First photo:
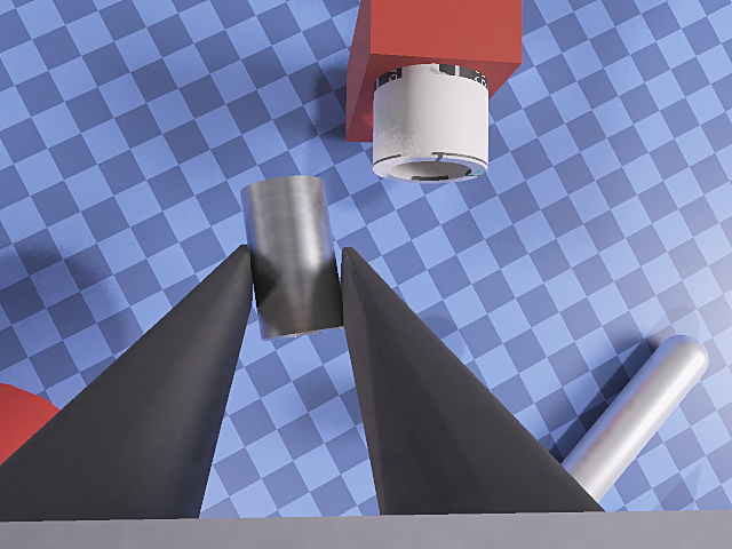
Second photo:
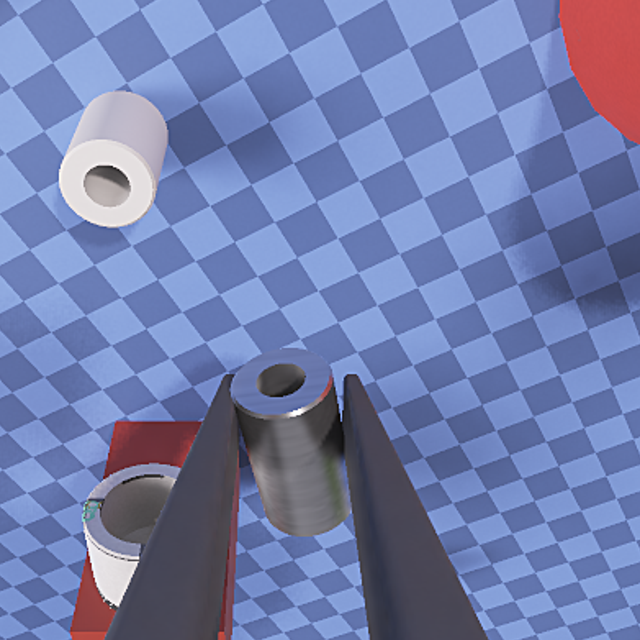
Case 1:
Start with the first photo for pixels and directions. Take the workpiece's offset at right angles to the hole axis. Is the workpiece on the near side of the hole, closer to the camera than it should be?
Yes

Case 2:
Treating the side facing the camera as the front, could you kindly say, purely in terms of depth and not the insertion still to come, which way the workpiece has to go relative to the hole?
Toward the back

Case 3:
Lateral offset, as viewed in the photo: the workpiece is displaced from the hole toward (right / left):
Left

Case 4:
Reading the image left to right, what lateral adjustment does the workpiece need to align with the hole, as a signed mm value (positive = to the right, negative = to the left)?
+29.5 mm

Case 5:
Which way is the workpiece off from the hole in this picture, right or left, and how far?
Left, 29.5 mm

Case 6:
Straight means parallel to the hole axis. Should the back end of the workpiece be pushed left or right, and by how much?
Left, 10°

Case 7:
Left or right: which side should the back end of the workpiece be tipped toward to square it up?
Left

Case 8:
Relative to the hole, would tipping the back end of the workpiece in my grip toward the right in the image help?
No
